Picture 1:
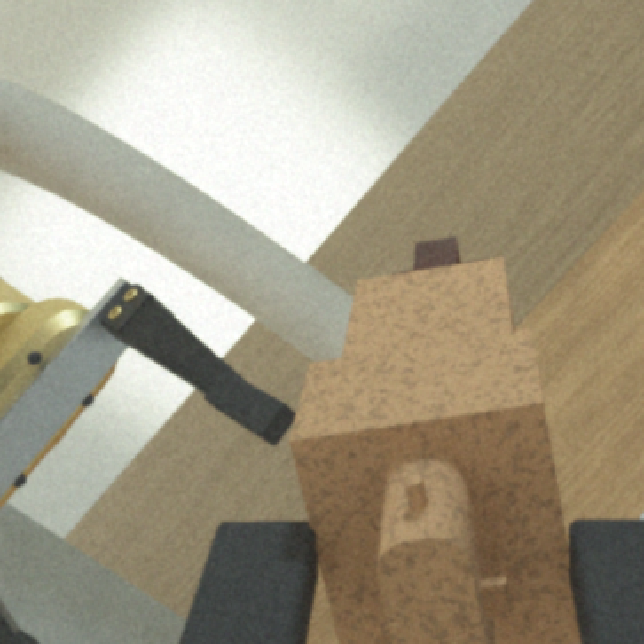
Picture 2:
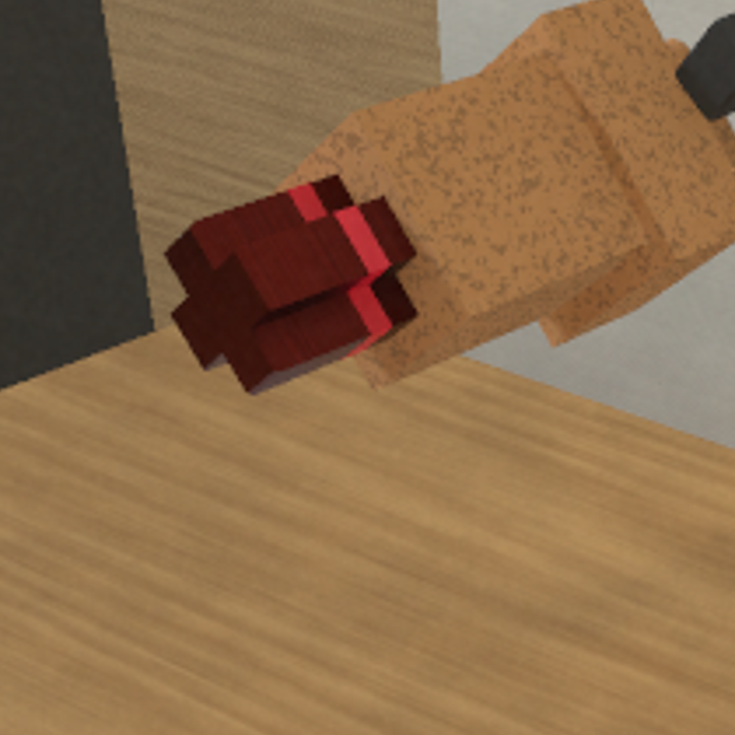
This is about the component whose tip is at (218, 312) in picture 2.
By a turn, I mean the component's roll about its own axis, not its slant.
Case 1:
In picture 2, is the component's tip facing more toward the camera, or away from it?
toward
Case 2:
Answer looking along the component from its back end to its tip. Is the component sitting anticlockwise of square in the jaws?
yes
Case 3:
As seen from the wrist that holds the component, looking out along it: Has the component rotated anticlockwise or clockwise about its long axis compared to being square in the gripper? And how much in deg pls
anticlockwise, 10°
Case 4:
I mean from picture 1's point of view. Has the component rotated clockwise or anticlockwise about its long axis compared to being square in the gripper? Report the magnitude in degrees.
anticlockwise, 10°
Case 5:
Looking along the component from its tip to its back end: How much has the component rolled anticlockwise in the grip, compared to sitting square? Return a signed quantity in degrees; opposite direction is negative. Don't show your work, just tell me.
-10
